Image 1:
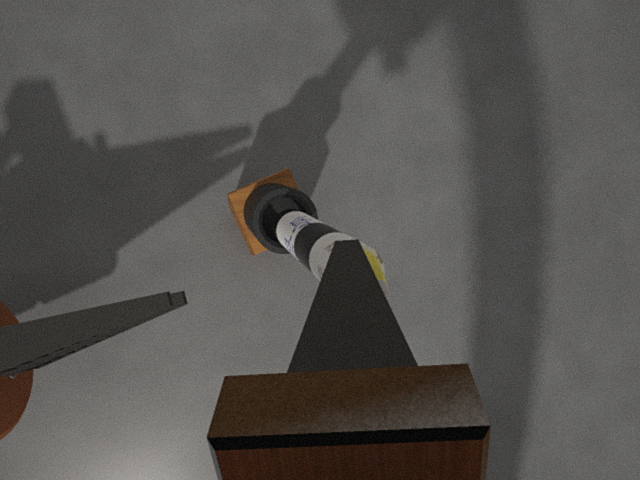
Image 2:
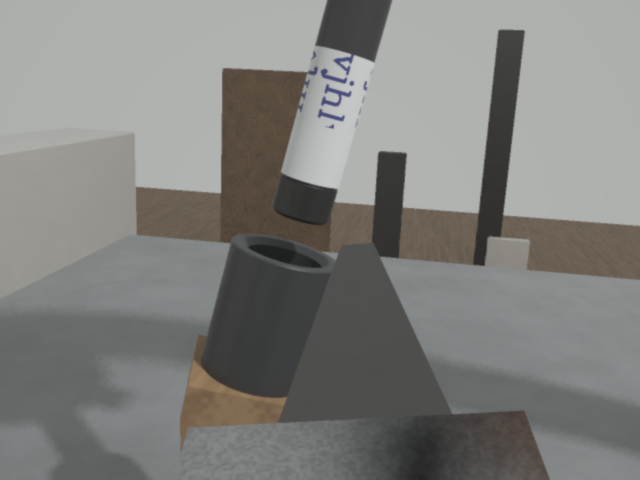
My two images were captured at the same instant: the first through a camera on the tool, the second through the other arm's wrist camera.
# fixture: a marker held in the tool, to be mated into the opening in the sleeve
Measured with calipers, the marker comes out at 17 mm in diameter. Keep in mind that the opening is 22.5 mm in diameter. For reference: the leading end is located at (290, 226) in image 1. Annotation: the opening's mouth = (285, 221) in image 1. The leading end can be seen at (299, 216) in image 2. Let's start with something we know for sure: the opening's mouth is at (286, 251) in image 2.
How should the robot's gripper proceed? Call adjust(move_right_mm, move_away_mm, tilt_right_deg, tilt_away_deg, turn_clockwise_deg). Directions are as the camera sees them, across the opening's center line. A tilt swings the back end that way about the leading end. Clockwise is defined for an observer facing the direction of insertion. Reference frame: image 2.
adjust(-1.0, 0.3, 0, 0, 0)
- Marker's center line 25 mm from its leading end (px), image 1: (302, 235)
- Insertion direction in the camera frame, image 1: [-0.26, -0.17, 0.95]
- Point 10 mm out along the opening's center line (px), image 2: (295, 219)
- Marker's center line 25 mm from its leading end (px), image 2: (323, 132)
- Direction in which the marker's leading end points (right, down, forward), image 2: [-0.27, 0.94, 0.21]
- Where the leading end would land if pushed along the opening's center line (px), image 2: (289, 252)
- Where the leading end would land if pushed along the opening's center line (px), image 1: (285, 223)
